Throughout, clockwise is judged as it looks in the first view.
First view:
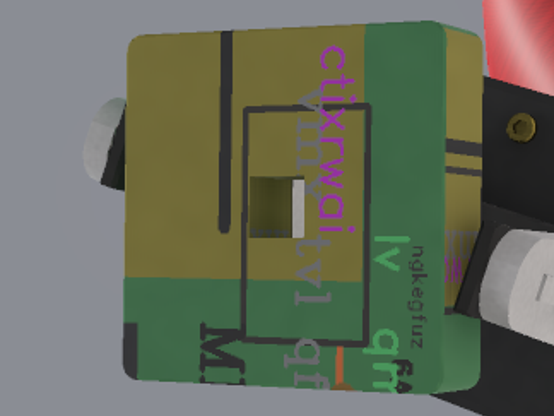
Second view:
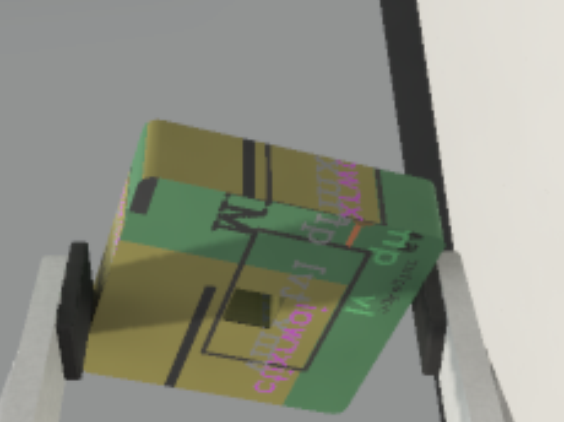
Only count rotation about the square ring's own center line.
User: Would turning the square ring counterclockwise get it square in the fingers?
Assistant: no
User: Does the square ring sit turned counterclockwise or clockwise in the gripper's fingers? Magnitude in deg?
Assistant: counterclockwise, 17°
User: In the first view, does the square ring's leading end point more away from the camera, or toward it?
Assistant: toward
